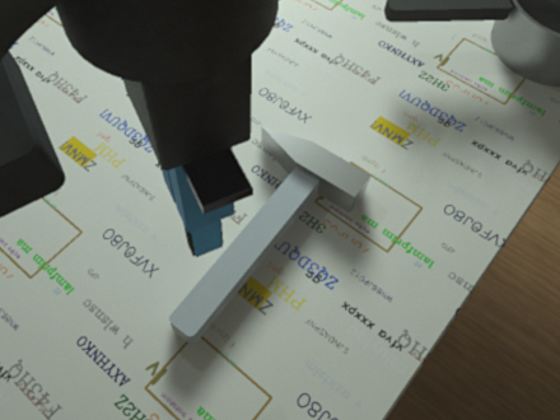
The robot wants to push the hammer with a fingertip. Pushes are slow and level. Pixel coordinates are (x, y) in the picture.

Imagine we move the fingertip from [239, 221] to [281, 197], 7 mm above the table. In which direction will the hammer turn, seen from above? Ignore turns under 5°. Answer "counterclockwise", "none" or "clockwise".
counterclockwise
